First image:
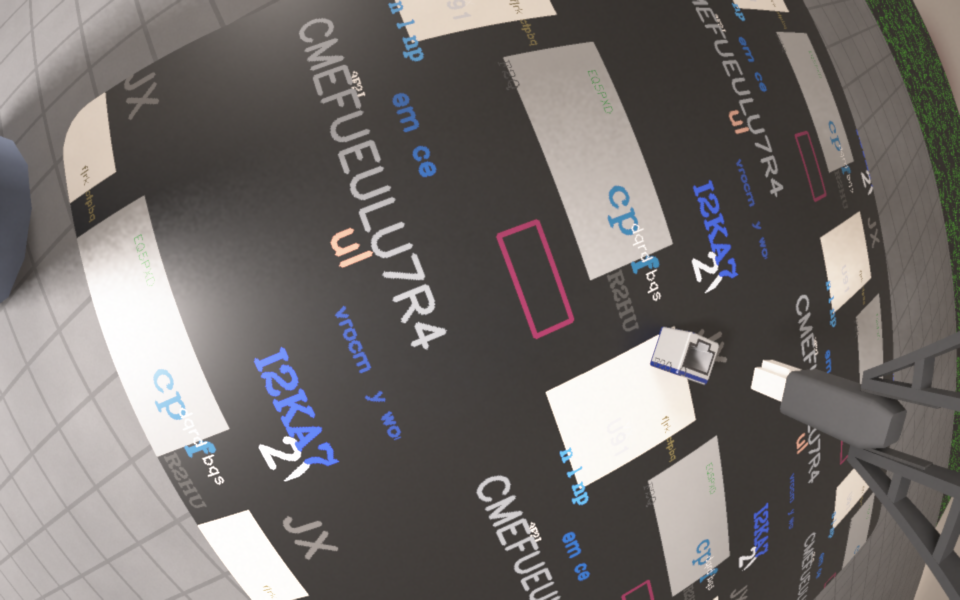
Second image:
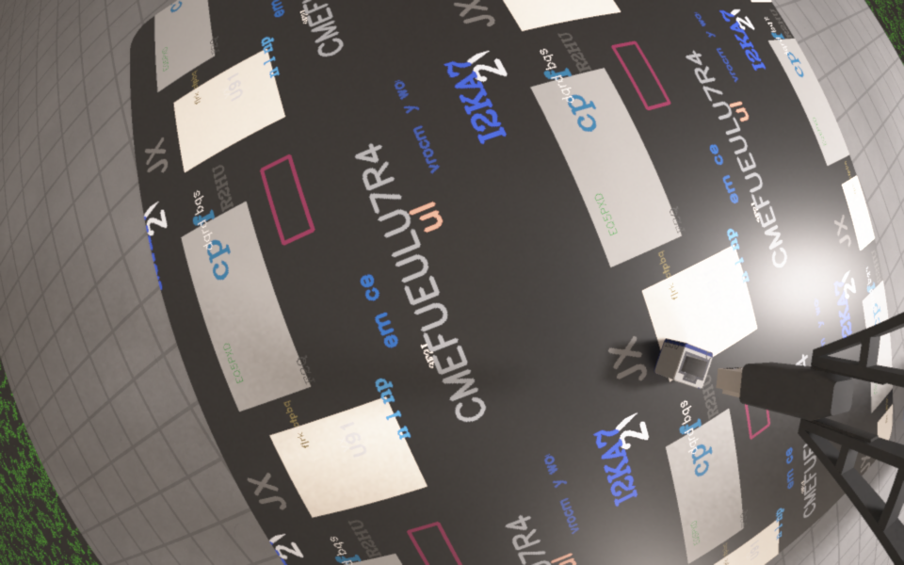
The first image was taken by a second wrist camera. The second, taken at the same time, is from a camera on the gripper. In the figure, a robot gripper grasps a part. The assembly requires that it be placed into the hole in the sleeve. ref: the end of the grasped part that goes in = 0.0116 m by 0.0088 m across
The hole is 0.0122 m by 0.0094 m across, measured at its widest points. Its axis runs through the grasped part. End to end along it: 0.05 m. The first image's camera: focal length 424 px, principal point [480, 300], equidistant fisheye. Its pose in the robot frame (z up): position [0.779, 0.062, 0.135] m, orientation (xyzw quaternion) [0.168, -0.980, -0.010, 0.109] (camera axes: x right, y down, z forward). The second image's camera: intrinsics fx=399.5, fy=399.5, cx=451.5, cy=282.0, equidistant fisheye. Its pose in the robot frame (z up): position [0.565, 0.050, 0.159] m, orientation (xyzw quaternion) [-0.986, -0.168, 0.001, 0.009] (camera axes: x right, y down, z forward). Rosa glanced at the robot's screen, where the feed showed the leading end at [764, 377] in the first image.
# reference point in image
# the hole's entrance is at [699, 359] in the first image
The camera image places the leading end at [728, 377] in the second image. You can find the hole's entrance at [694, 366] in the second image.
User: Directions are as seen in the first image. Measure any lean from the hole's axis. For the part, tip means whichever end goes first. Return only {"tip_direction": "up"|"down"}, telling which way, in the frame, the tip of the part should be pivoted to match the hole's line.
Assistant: {"tip_direction": "down"}
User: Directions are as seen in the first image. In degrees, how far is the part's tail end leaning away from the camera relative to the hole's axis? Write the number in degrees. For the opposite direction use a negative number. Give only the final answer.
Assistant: -1.0
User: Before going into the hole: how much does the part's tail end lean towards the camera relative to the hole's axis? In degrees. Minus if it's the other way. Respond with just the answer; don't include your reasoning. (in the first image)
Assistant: +1.0
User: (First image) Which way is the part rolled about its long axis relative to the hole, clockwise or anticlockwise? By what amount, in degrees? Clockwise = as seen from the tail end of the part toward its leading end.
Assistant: 16.2° anticlockwise
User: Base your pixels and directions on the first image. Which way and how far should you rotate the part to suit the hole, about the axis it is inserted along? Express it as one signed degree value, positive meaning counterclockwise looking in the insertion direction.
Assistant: -16.2°
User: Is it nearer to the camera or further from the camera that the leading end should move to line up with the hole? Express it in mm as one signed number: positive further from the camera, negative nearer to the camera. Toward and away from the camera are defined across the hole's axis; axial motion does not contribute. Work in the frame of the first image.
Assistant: -4.5
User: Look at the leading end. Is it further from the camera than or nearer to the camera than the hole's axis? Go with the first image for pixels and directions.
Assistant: Further
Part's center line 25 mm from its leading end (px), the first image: [823, 400]
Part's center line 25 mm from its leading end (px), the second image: [778, 386]
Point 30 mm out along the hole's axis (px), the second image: [739, 380]
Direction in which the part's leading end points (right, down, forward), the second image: [-0.04, 0.08, 1.00]
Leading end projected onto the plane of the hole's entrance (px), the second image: [686, 364]
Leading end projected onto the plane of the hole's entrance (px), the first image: [707, 361]
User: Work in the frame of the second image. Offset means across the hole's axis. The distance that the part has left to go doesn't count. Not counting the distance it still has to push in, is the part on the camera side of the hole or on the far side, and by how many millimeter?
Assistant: On the camera side, 4.5 mm.
